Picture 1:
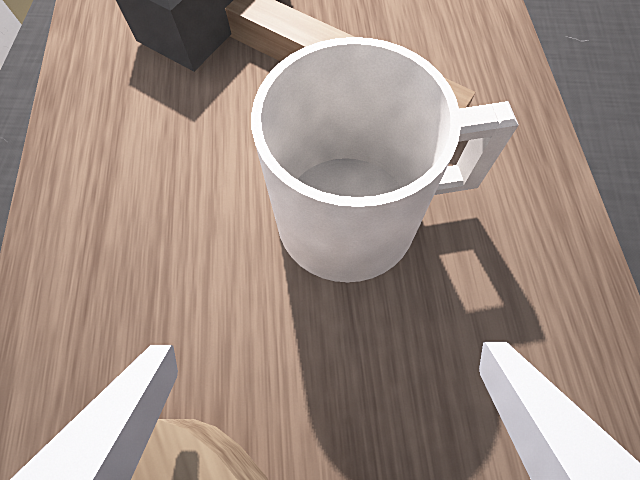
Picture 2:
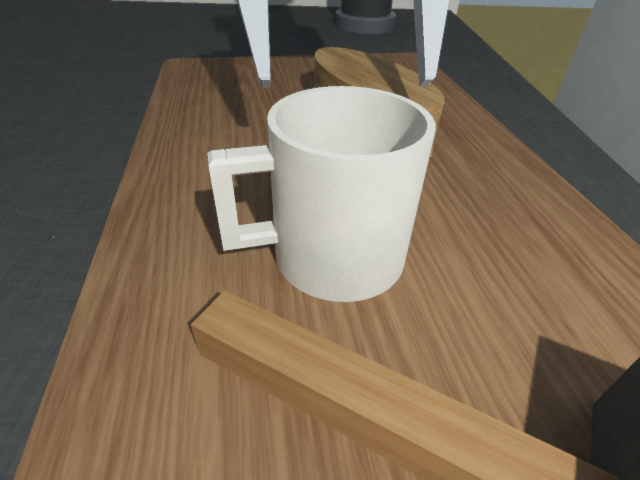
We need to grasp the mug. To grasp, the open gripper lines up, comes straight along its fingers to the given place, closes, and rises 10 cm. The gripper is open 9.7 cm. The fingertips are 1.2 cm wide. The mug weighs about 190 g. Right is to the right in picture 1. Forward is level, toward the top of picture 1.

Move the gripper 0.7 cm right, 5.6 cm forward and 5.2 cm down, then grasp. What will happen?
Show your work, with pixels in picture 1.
Open fingertips: (240, 253) and (441, 251)
Their height above the table: 1.6 cm
Way in: clear.
The fingers overlap it by 2.1 cm from their tips.
They meet a corner or a slope.
That's too steep for friction to hold.
Answer: It slips out as the fingers close.
